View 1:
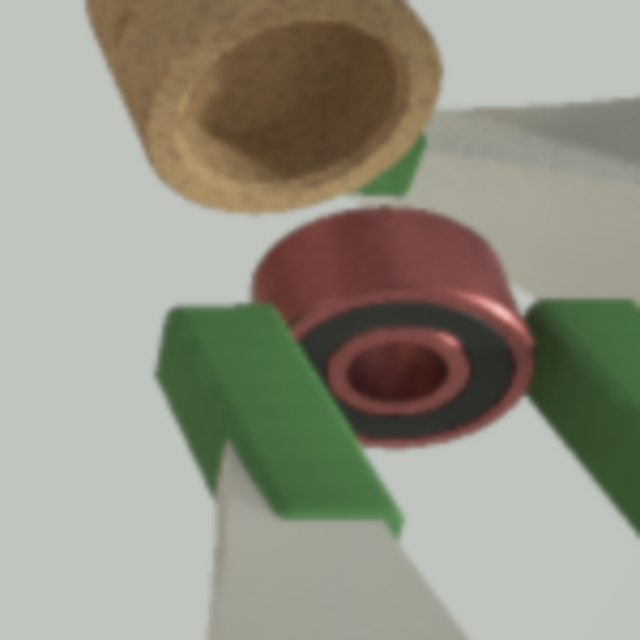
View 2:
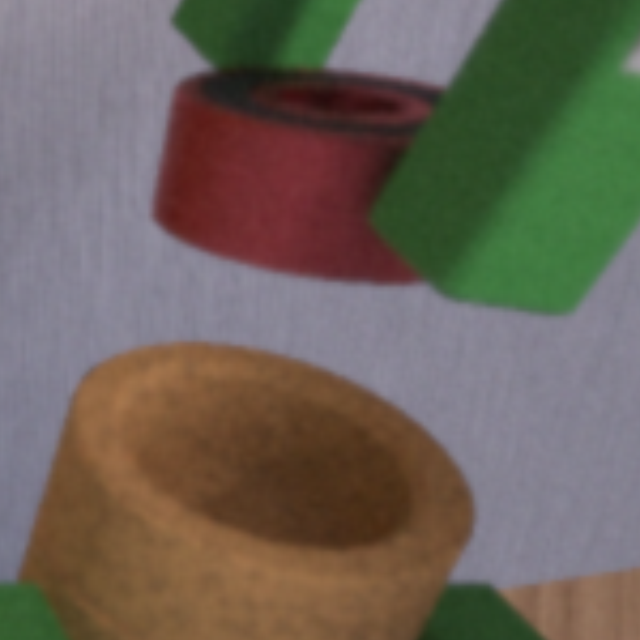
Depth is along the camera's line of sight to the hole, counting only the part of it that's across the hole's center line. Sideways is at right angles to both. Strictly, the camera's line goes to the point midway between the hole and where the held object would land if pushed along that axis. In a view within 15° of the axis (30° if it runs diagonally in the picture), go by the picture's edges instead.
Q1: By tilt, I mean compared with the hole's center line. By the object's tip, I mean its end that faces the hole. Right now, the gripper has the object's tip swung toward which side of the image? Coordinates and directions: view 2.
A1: Right
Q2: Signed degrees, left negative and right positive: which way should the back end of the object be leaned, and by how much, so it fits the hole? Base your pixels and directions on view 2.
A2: +7°
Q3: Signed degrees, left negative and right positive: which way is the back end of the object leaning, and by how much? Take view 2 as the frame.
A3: -7°
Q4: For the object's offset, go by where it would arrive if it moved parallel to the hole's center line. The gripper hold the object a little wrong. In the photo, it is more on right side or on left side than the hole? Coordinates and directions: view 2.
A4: Left side
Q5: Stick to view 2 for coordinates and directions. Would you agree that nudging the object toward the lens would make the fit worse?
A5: Yes
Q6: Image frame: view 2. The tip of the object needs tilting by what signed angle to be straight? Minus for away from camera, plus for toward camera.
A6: -9°
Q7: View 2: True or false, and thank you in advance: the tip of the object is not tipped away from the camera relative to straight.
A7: True
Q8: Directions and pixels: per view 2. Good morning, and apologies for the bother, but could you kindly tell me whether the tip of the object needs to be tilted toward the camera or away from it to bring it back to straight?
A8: Away
